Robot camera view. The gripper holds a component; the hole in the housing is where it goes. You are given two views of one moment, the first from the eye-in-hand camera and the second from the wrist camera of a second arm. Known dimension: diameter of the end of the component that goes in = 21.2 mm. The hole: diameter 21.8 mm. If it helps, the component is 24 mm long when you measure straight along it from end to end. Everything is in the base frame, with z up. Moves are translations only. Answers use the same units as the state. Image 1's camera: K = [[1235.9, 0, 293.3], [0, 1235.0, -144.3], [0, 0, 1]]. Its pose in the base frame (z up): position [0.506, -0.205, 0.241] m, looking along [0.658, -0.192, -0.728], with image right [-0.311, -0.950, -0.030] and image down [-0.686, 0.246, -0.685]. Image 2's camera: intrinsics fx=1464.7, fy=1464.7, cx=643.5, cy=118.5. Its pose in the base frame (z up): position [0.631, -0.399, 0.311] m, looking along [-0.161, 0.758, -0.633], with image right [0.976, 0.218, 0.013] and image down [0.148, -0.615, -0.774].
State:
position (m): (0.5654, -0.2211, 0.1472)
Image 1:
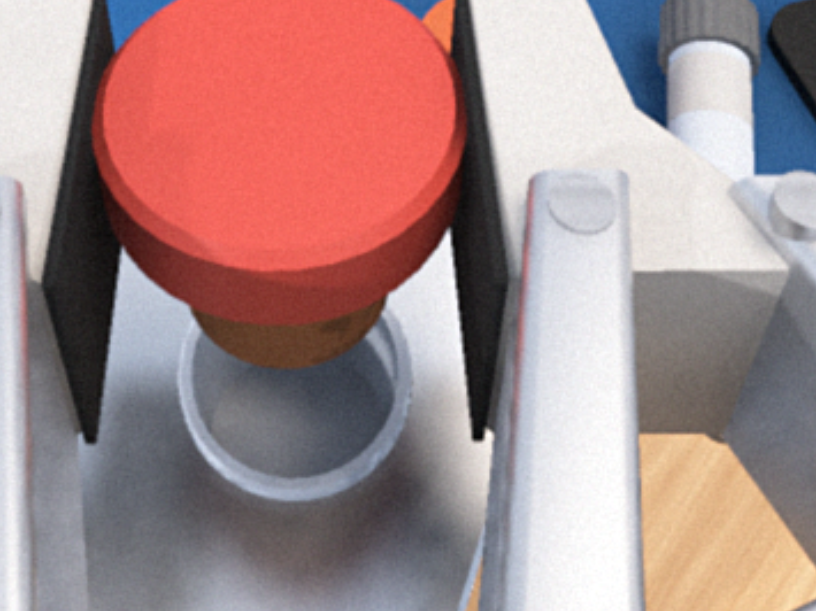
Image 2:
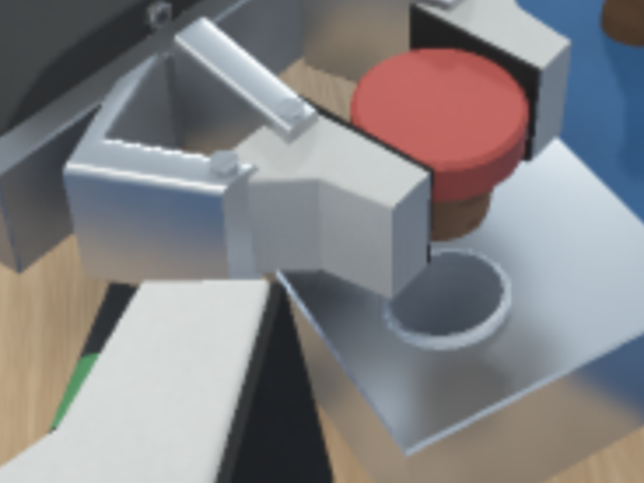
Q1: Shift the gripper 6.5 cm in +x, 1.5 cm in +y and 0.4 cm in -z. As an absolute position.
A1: (0.6304, -0.2061, 0.1432)
